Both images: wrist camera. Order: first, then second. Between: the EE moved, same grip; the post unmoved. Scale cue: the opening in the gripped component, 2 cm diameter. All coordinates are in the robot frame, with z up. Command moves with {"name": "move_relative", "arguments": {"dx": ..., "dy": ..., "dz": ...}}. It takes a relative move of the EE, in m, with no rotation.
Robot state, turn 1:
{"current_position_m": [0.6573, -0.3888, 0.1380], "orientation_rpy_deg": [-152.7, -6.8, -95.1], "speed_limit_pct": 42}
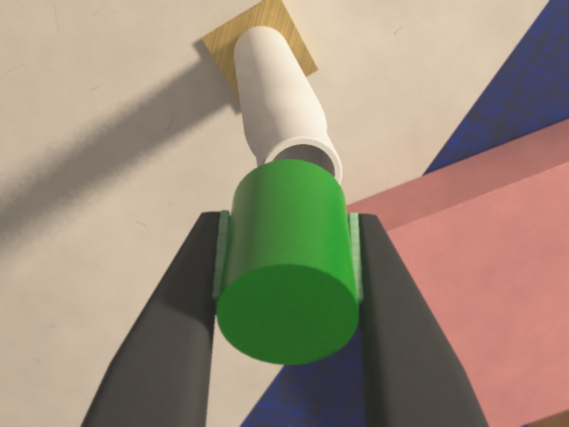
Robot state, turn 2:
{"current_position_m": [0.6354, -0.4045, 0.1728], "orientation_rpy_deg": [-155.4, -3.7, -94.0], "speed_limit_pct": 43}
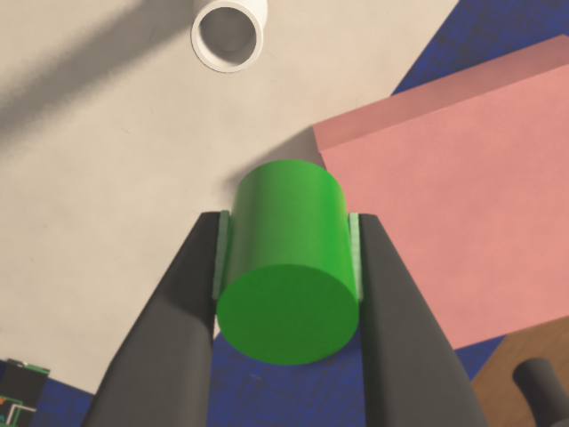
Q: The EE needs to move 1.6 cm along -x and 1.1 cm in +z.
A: {"name": "move_relative", "arguments": {"dx": -0.0160, "dy": 0.0000, "dz": 0.0110}}
